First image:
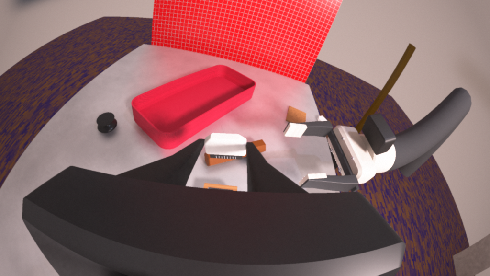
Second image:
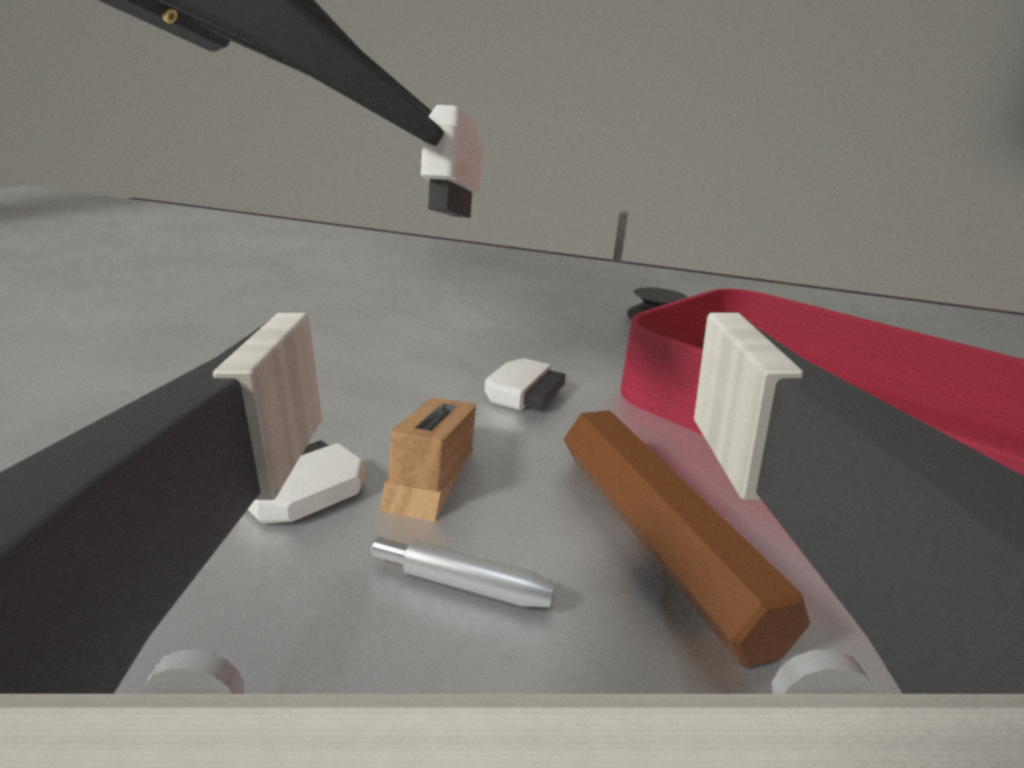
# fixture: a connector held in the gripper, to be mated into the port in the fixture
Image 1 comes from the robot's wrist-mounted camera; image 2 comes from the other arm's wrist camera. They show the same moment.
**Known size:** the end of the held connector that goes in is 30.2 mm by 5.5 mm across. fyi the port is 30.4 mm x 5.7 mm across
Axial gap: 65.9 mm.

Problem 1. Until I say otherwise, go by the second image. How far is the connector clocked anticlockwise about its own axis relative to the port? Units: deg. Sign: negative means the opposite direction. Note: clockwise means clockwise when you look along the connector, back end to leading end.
2
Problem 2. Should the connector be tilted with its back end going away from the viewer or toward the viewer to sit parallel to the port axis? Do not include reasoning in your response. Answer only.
toward
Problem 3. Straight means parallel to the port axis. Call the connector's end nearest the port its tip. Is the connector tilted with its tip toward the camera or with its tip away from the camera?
It's tilted 3° with its tip toward the camera.
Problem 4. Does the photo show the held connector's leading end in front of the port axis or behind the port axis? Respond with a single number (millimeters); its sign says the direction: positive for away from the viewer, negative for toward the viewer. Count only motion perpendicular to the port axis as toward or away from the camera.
-7.6
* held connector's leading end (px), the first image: x=226, y=156
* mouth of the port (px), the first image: x=220, y=190
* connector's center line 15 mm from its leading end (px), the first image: x=225, y=146
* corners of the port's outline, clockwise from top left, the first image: x=208, y=187, x=232, y=189, x=232, y=193, x=207, y=191
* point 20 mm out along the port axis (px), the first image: x=219, y=182
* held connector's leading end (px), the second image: x=450, y=214
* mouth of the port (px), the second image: x=437, y=416
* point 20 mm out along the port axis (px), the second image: x=442, y=358
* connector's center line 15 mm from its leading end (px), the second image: x=454, y=161
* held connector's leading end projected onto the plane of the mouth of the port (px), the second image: x=433, y=423
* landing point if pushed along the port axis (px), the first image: x=226, y=190
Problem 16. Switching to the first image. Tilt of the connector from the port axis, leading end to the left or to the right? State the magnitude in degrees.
3° right
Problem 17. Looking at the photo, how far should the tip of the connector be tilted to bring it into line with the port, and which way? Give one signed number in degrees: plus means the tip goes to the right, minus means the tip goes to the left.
-3°
